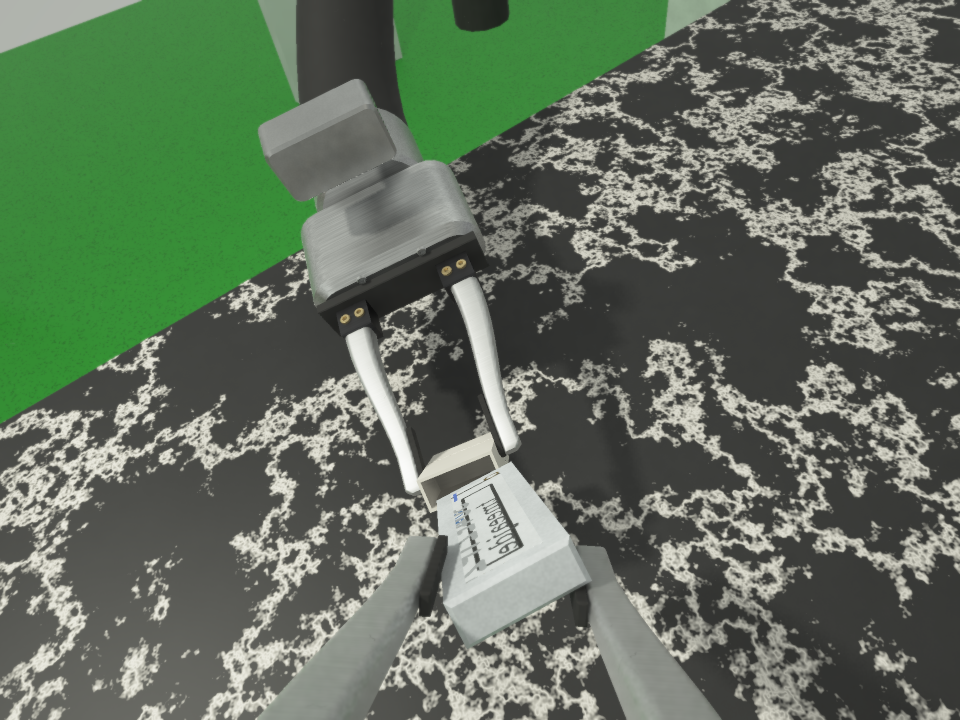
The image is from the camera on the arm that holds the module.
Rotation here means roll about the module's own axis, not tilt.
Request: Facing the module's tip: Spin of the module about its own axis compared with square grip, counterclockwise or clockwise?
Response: clockwise
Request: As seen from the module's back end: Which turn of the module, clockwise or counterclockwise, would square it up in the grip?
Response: clockwise
